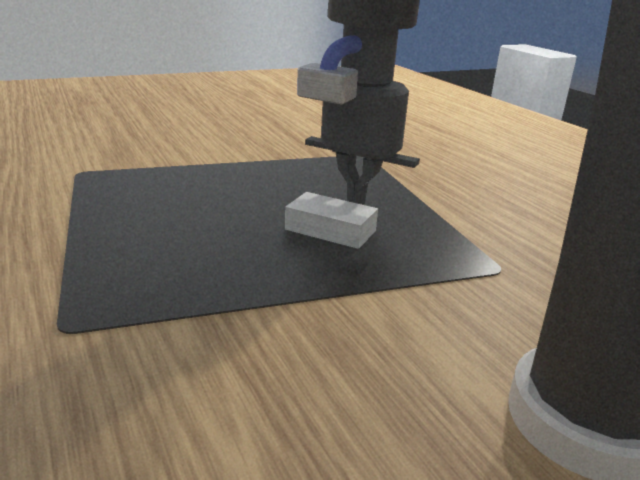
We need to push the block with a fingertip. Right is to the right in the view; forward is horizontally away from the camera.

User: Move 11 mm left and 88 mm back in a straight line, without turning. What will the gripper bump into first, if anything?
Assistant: The block
